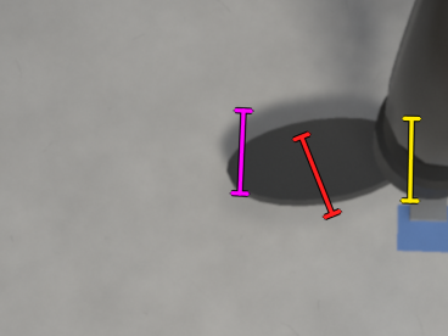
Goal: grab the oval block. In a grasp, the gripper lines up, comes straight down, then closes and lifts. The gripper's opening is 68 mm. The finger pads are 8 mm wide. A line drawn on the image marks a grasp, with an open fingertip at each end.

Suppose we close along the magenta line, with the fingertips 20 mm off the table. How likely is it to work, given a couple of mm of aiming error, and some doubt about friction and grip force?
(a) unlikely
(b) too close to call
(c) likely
a
